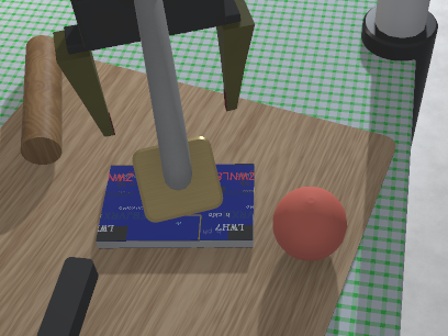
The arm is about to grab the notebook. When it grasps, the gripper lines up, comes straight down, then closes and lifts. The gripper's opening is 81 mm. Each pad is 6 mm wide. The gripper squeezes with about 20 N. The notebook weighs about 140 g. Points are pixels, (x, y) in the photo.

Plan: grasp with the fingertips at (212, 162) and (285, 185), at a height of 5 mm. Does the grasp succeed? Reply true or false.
false
